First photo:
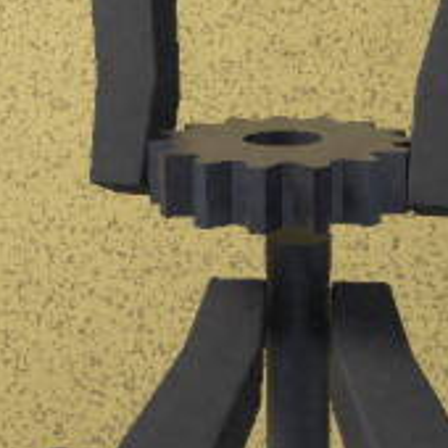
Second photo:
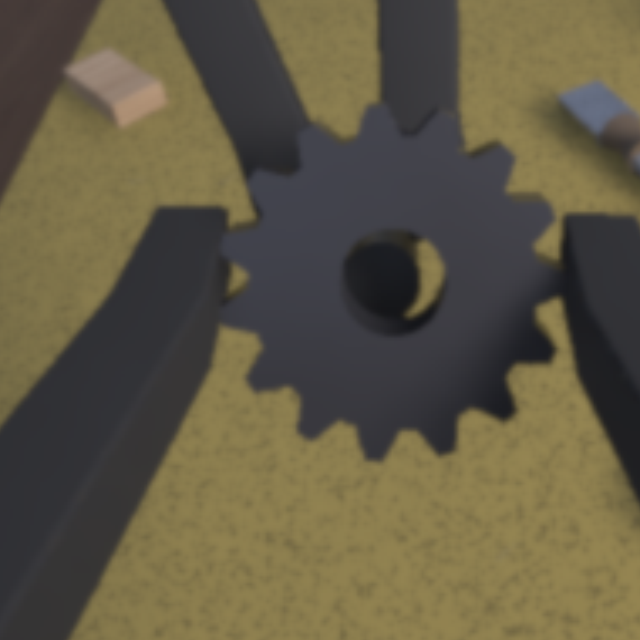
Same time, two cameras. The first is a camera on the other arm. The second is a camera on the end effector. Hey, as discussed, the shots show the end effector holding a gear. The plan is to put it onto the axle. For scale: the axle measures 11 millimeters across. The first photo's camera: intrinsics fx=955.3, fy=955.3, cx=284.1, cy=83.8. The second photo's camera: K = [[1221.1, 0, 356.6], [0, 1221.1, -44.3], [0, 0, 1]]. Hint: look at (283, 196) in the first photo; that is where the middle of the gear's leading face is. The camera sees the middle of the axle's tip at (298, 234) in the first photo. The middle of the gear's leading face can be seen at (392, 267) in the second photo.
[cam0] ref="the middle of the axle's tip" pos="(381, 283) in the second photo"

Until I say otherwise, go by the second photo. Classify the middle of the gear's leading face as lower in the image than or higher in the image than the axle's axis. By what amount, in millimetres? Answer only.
higher, 3.4 mm
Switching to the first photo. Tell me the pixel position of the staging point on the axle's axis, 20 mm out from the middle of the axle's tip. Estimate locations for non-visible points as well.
(298, 116)
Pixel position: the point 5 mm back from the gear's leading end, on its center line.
(283, 166)
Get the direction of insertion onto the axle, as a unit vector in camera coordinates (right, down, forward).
[0.00, 0.99, 0.14]
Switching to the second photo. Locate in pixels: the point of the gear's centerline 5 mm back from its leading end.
(392, 275)
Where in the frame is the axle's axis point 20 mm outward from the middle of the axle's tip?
(378, 317)
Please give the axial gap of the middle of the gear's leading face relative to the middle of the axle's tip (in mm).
7.3 mm
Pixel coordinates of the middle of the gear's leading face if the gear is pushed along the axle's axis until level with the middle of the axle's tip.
(392, 257)
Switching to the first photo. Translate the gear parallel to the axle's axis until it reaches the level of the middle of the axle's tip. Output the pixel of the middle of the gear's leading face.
(283, 240)
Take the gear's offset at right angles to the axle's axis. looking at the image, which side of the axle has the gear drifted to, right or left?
left
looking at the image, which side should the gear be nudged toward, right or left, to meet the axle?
right
